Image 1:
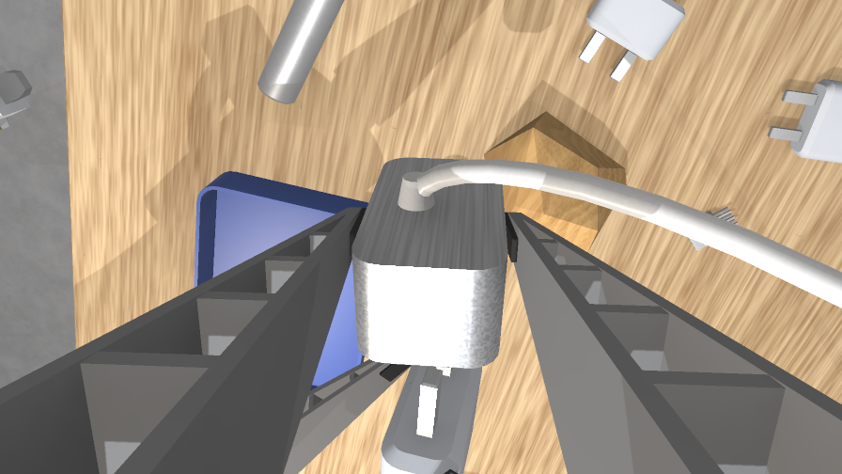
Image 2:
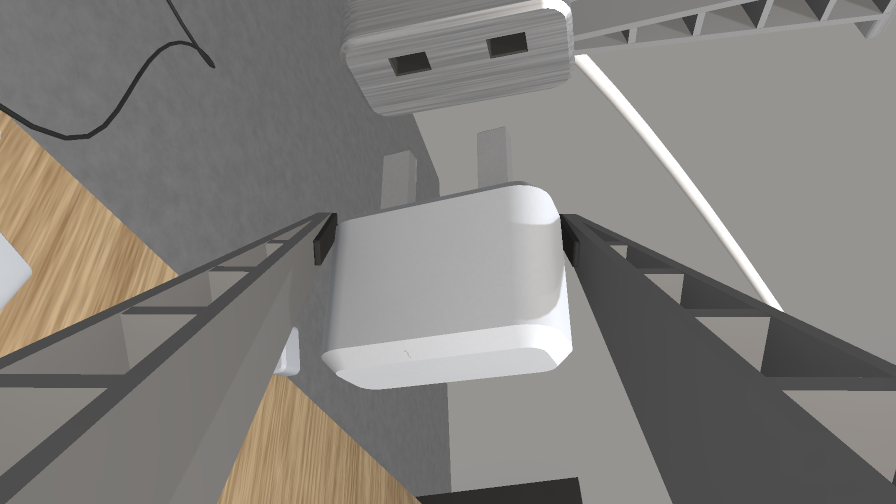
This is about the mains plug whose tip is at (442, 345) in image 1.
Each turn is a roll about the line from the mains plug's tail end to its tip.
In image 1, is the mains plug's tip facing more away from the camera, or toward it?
Toward

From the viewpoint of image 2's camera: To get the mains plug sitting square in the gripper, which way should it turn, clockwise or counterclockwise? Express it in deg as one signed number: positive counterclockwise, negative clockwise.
-22.1

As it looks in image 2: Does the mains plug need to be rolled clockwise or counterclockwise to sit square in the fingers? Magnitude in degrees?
22.1° clockwise

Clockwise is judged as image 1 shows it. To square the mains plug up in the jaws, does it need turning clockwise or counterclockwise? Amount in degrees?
22.1° counterclockwise
